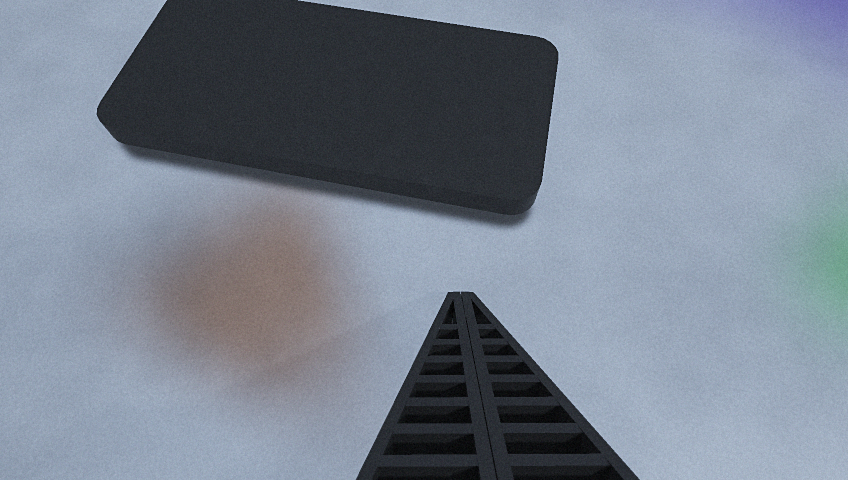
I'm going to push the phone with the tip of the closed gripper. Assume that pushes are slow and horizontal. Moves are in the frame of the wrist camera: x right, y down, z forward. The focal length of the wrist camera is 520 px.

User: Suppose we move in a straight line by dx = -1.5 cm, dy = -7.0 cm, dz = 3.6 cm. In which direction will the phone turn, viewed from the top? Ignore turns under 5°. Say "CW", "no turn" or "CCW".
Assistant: CCW

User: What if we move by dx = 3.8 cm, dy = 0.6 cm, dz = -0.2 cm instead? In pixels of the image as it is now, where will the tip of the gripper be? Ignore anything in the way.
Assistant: (606, 321)

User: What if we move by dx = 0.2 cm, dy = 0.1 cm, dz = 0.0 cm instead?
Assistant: (468, 302)

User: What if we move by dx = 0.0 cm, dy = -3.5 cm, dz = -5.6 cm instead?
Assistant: (485, 120)

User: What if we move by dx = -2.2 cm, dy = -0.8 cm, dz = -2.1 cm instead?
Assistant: (367, 273)
